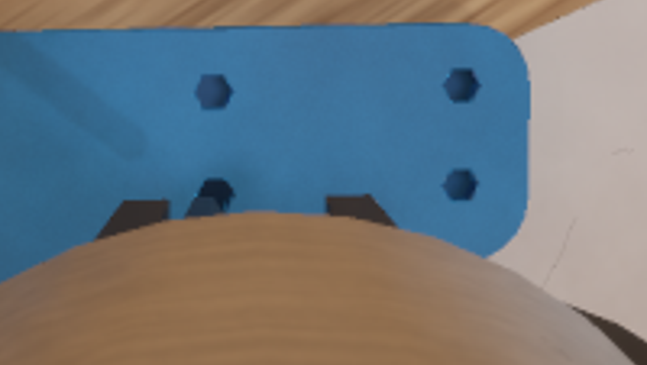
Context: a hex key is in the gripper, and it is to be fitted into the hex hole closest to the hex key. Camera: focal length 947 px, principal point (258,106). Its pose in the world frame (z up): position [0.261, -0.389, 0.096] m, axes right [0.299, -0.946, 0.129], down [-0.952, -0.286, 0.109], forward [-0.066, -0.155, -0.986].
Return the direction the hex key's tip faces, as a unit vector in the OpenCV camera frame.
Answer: [-0.02, -0.02, 1.00]
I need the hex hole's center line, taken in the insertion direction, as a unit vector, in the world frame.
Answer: [0.00, 0.00, -1.00]
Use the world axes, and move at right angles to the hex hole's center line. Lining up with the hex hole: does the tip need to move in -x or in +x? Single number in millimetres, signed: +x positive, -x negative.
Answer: 1
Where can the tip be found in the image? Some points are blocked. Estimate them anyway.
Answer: (204,212)
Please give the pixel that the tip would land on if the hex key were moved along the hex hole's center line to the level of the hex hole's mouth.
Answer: (198,194)
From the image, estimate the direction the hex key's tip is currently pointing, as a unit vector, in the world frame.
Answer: [-0.05, -0.13, -0.99]
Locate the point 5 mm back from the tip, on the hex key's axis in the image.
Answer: (203,216)
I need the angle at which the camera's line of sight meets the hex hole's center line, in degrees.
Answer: 13°
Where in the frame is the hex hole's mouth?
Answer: (215,195)
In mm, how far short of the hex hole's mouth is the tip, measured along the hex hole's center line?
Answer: Can't tell exactly from nearly end-on: probably 13 to 35 mm. A side view would settle it.
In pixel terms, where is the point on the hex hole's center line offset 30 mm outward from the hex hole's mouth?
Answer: (228,226)
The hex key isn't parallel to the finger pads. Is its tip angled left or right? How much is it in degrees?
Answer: Can't tell exactly from this view: probably between 23° left and 6° right. I'd look again from closer, or from another side.
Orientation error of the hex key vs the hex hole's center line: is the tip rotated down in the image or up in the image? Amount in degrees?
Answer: Can't tell exactly from this view: somewhere between 17° up and 16° down. I'd look again from closer, or from another side.
